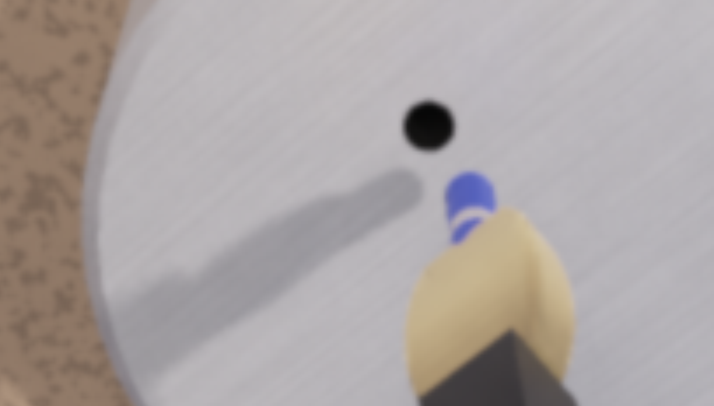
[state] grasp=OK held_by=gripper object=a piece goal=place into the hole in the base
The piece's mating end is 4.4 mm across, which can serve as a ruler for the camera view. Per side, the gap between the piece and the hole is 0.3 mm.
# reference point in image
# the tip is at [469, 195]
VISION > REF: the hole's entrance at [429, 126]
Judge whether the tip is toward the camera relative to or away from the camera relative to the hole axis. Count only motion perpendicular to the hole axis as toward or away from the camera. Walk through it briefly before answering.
Tip at [469, 195], hole at [429, 126]
Gap along the axis ≈ 10.5 mm
Pushed straight in, it lands at [463, 148]
Its miss has a component of 25.9 px away from the camera
Scale that way ≈ 10.54 px/mm
Offset = 25.9 / 10.54 = 2.5 mm
=> Away

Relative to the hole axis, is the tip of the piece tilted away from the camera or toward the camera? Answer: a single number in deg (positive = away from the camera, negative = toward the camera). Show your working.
If it were straight, the piece would be seen about 24° from end-on
It's seen about 21° from end-on
Its back end leans 24 - 21 = 3° toward the camera, so its tip points away from the camera
=> 3
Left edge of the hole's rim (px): [402, 129]
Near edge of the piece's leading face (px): [466, 170]
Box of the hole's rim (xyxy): [402, 100, 455, 152]
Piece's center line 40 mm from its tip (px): [498, 404]
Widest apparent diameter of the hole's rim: 54 px
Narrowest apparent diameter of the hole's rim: 52 px
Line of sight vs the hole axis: 21°
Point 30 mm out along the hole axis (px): [444, 272]
